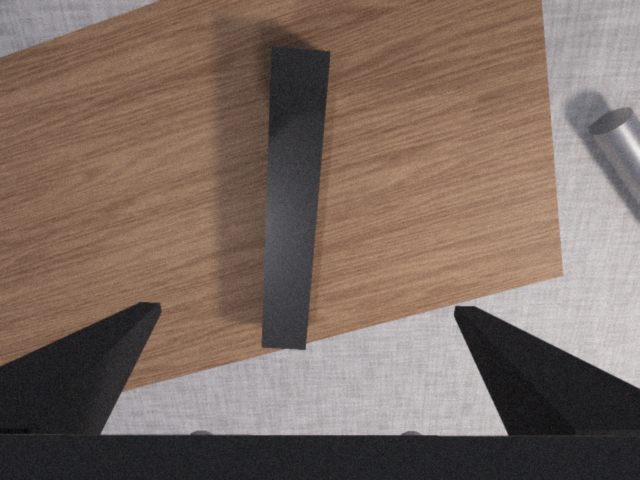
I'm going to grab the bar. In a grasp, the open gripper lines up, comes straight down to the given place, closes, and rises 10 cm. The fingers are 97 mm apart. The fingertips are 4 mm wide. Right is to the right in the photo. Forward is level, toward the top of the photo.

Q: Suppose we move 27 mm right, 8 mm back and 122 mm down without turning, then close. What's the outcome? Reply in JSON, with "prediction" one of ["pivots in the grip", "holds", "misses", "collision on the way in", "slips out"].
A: {"prediction": "collision on the way in"}

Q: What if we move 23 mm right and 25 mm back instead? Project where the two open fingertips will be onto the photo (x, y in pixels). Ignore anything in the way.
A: (235, 367) and (508, 369)

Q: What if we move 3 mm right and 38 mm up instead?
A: (114, 390) and (517, 392)

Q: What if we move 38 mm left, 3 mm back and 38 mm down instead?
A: (105, 267) and (335, 270)

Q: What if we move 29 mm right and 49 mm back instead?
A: (258, 419) and (514, 420)

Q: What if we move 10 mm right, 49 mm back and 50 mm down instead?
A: (232, 339) and (428, 341)

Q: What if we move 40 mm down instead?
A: (195, 257) and (422, 260)

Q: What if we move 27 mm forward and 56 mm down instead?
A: (198, 185) and (419, 190)
